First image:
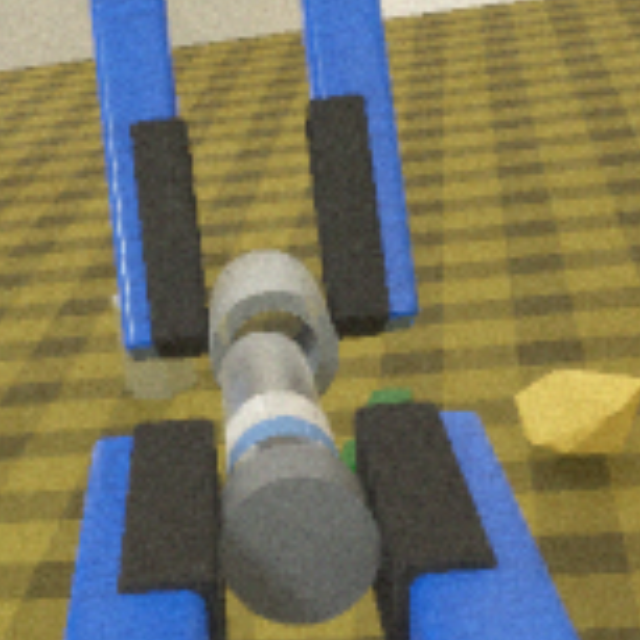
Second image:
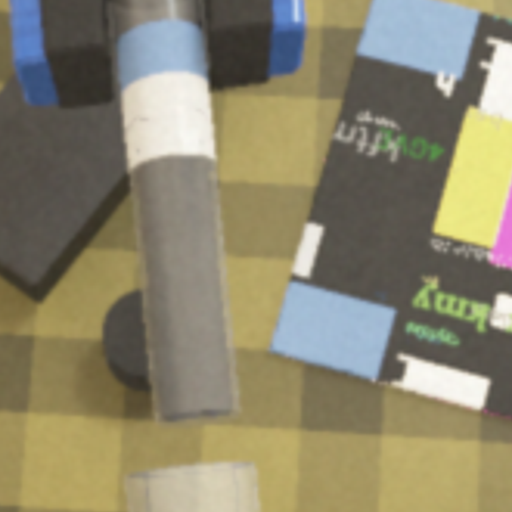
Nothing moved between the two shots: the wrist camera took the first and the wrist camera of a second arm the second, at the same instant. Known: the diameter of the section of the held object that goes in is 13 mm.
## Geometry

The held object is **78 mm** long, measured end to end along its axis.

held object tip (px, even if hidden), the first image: [264, 373]
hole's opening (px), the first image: [274, 354]
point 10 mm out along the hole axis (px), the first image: [277, 369]
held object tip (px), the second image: [198, 422]
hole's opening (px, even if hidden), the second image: [189, 470]
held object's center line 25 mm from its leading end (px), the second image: [181, 258]
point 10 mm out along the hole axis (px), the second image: [183, 404]
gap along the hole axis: 7.1 mm
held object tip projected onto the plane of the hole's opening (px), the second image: [202, 469]
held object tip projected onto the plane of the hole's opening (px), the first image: [262, 362]
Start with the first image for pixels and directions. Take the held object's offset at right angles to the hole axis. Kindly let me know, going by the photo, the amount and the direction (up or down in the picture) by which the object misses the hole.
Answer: Down, 1.3 mm
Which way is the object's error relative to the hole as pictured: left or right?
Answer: Left
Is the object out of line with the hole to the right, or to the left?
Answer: left
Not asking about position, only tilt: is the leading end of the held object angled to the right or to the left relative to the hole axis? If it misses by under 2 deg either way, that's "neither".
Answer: neither
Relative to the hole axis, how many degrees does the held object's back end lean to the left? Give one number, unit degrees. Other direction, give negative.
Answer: -1
